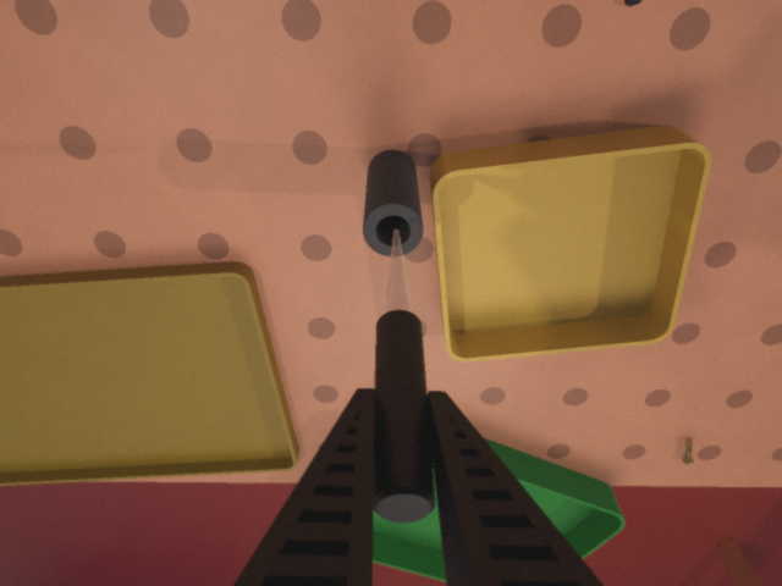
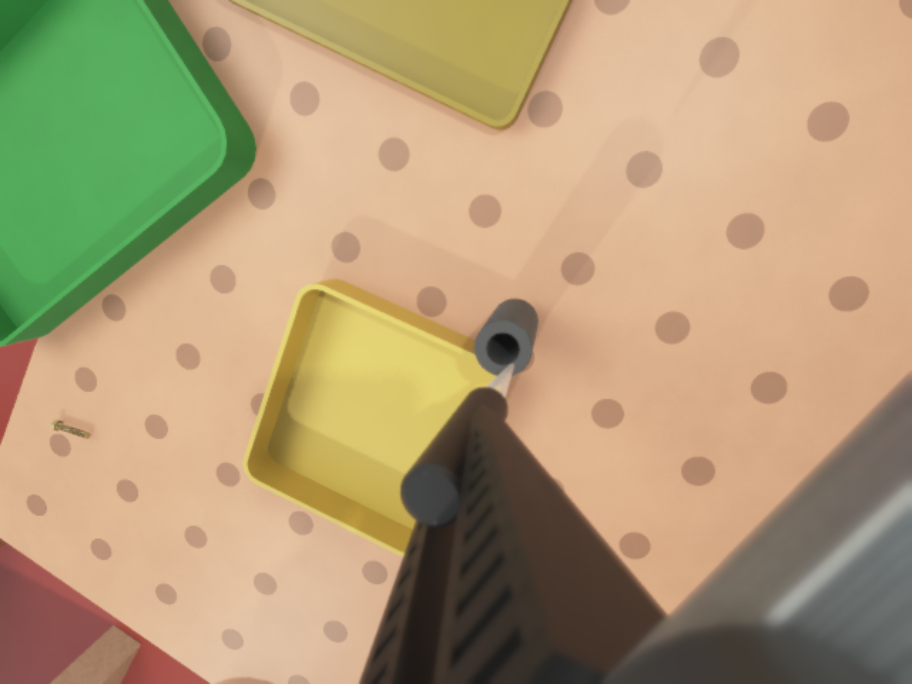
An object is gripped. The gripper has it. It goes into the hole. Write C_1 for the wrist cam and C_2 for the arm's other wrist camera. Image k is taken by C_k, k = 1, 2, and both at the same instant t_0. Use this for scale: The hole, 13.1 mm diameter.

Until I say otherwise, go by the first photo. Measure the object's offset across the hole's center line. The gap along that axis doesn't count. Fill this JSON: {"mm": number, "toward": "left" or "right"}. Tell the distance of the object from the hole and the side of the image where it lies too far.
{"mm": 1.1, "toward": "right"}
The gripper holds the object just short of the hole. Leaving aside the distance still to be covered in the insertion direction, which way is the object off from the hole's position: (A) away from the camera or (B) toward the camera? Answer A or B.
B
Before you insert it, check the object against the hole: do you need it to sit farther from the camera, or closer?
Farther
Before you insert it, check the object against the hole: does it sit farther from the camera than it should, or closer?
Closer
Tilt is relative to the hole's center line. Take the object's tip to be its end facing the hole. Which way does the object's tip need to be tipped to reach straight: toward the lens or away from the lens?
Away from the lens, by 4°.
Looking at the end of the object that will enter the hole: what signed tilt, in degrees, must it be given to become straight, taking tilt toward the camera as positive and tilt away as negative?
-4°
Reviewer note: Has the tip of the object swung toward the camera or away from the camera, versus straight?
The tip has swung 4° toward the camera.
